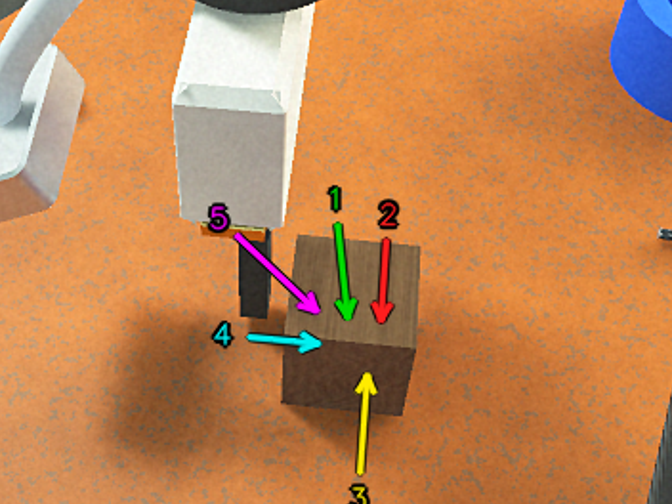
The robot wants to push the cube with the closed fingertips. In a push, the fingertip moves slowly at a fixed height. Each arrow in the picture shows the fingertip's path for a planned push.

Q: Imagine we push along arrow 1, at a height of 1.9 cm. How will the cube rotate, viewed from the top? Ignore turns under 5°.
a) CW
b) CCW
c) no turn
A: c
